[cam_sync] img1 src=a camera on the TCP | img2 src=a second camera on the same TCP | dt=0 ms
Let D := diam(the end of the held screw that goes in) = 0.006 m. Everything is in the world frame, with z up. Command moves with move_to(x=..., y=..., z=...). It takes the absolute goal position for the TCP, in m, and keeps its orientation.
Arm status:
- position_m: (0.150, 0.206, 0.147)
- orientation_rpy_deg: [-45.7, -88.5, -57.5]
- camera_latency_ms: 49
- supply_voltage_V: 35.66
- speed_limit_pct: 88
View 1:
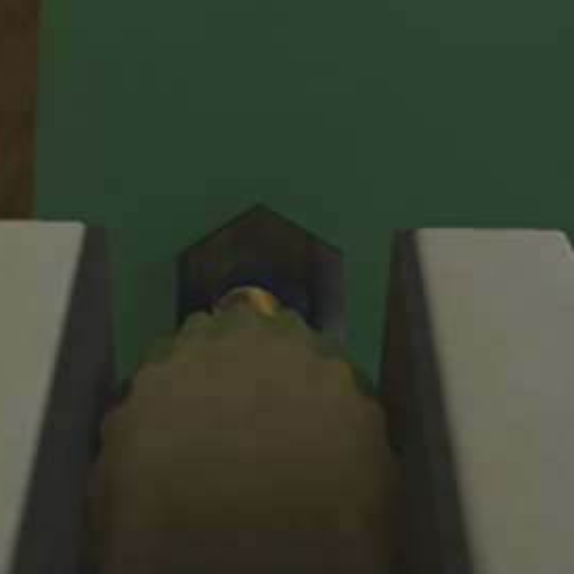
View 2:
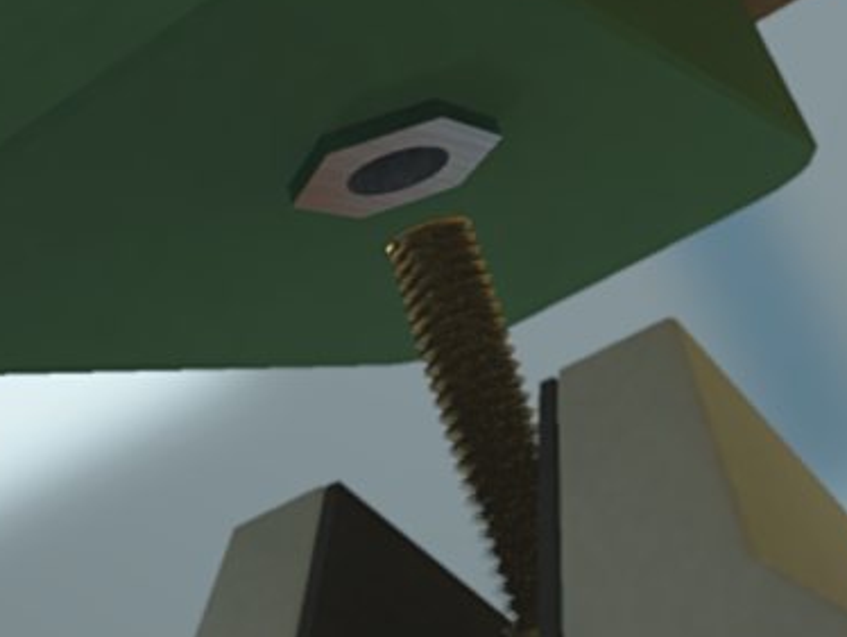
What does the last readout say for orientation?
[-45.7, -88.5, -57.5]
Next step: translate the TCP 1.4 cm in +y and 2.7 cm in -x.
move_to(x=0.123, y=0.220, z=0.147)
